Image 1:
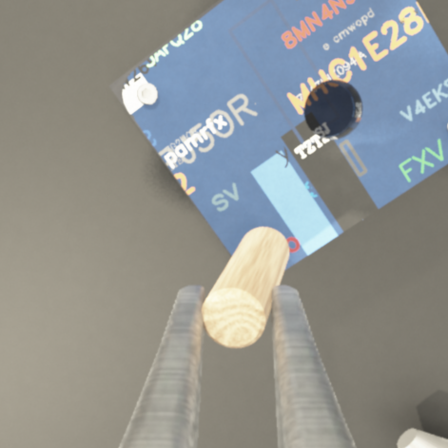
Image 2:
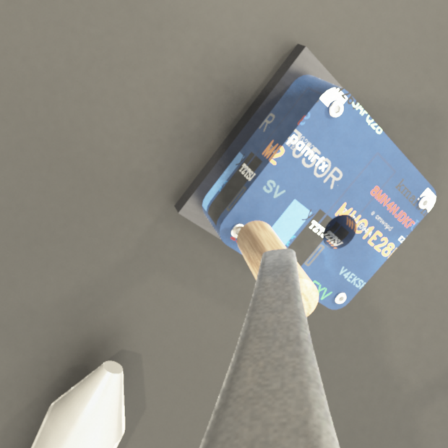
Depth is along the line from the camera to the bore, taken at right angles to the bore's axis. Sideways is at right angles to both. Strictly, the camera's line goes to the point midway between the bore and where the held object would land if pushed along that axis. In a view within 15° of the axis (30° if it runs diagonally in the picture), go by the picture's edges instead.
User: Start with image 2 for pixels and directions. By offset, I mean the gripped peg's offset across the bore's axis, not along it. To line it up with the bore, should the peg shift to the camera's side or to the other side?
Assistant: the other side
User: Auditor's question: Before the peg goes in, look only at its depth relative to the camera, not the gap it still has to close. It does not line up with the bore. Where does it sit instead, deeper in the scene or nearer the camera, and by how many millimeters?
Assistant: Nearer the camera, 25.5 mm
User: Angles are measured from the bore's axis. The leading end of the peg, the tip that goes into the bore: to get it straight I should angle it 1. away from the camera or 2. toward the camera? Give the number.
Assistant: 2
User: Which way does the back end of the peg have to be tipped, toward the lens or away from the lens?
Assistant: Away from the lens
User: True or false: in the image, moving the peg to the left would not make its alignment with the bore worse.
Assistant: False
